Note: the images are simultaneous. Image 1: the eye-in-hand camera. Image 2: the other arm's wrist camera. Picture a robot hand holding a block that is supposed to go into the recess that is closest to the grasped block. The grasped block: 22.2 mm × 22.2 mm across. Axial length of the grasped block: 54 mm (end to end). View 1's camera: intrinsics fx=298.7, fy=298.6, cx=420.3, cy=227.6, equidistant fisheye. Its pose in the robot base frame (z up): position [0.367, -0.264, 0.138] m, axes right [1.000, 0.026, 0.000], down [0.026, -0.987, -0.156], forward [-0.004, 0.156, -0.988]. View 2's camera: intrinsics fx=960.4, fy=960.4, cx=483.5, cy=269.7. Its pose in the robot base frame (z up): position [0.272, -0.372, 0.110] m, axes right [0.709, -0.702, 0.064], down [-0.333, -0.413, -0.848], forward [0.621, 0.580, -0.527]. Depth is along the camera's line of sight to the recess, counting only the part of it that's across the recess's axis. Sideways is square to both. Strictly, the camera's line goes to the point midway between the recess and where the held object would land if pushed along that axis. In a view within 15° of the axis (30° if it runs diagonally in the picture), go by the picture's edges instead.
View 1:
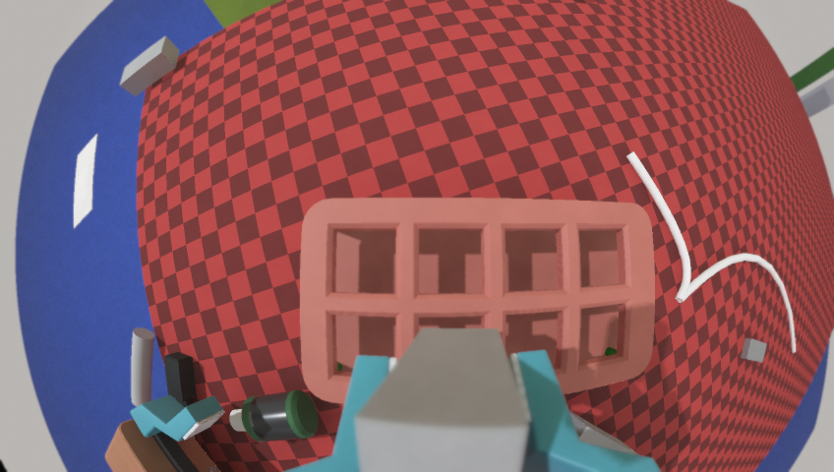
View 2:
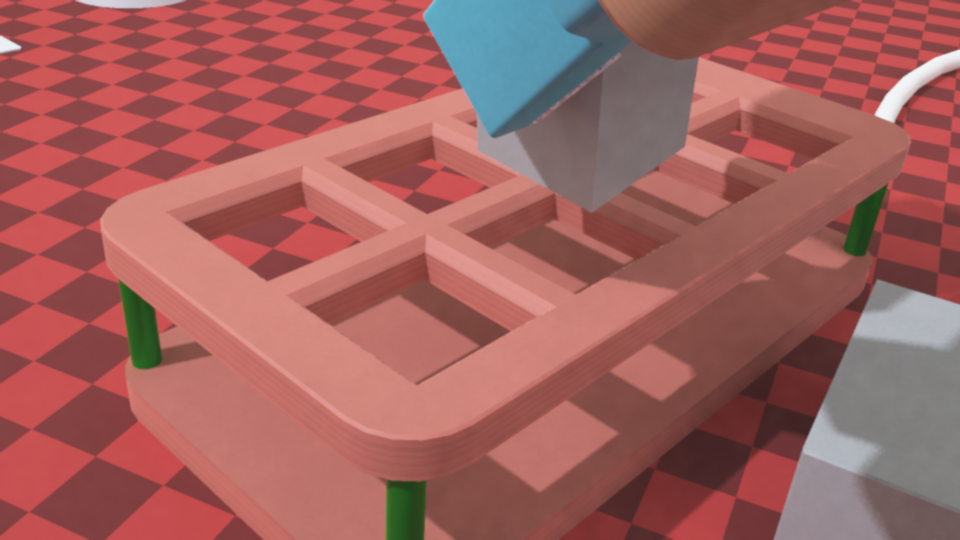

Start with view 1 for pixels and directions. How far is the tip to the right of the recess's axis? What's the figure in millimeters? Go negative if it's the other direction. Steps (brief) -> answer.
Tip at [459, 362], recess at [452, 349]
Gap along the axis ≈ 13.9 mm
Pushed straight in, it lands at [454, 351]
Its miss has a component of 1.1 px to the right
Scale that way ≈ 2.89 px/mm
Offset = 1.1 / 2.89 = 0.4 mm
Answer: 0.4

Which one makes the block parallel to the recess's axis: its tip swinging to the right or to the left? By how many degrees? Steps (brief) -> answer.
Tip at [459, 362]
30 mm back along its center line: [451, 410]
If it were straight, that would be at [477, 402]
The difference has a component of 26.6 px to the left
At about 4.85 px/mm, that's 26.6 / 4.85 = 5.5 mm
Its tail end leans asin(5.5 / 30) = 11° that way, so its tip points to the right
Answer: left, 11 deg

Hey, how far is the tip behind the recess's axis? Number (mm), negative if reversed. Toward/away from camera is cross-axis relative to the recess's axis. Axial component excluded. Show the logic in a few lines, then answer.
View 1: tip at [459, 362], recess at [452, 349]
View 2: tip at [581, 150], recess at [564, 230]
Let g be the gap along the axis, d the offset away from view 1's camera, and s the offset to the right in view 1
s ≈ 0.4 mm
In view 1 it looks 4.6 mm out along the axis: 0.27 g + 0.96 d - 0.01 s = 4.6
In view 2 it looks 12.3 mm out along the axis: 0.88 g - 0.11 d + 0.47 s = 12.3
Solving: g = 13.9 mm, d = 0.9 mm
Answer: 0.9
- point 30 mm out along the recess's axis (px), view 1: [464, 378]
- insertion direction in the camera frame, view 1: [0.00, 0.16, 0.99]
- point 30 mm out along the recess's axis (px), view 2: [587, 47]
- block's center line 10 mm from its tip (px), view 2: [585, 93]
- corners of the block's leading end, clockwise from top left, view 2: [477, 152], [572, 96], [684, 148], [591, 215]
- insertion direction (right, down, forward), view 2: [-0.06, 0.85, 0.53]
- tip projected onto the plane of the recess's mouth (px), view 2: [570, 230]
